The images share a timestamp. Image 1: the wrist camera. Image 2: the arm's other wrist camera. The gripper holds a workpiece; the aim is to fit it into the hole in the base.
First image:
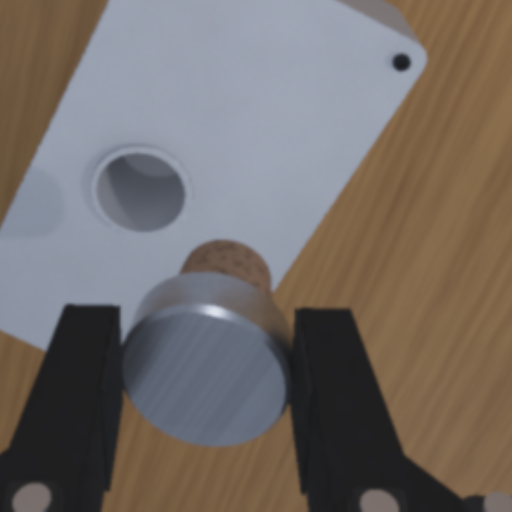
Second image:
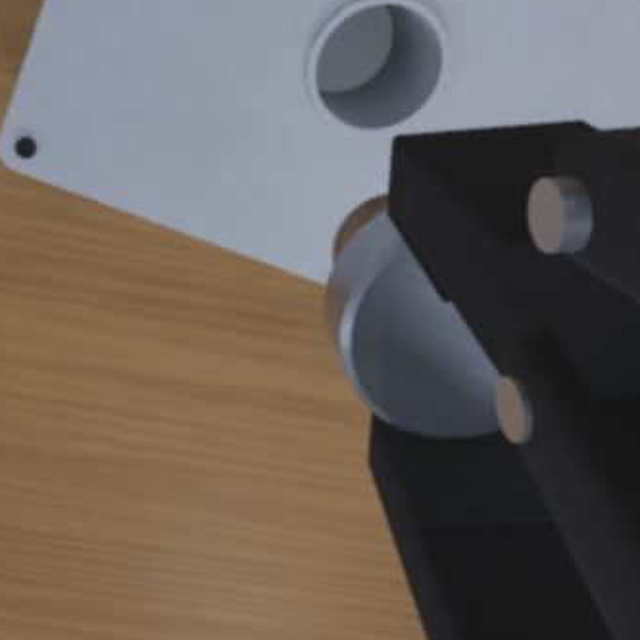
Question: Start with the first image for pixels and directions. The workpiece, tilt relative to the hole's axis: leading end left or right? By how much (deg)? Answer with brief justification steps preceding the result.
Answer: Leading end at (226,278)
30 mm back along its center line: (202,379)
If it were straight, that would be at (218,382)
The difference has a component of 15.4 px left
At about 5.71 px/mm, that's 15.4 / 5.71 = 2.7 mm
Its tail end leans asin(2.7 / 30) = 5° that way, so its leading end points right
Answer: 5 degrees right

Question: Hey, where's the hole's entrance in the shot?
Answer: (140,193)

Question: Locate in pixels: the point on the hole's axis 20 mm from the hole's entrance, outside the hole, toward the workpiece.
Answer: (126,238)

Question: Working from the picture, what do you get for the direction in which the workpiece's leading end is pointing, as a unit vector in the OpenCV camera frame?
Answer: [0.17, -0.33, 0.93]

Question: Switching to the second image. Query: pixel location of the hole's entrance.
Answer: (378,68)

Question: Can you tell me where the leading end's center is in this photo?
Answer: (392,249)

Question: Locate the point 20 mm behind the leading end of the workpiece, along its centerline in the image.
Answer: (438,300)

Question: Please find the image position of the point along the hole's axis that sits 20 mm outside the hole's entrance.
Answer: (415,96)

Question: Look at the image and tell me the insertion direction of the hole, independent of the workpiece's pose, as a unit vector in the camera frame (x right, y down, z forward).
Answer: [0.01, -0.42, 0.91]

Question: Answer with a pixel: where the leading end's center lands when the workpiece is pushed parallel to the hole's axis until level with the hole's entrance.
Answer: (350,190)

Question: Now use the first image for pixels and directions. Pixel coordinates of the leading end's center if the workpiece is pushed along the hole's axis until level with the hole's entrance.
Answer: (232,212)

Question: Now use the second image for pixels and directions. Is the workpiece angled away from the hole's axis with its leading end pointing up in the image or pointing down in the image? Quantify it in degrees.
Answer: 5 degrees down

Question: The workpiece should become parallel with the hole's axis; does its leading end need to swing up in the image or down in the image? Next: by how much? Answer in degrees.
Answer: 5 degrees up

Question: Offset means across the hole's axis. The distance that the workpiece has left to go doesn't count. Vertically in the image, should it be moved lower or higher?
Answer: Higher

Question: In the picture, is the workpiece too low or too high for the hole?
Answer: It's too low in the picture.
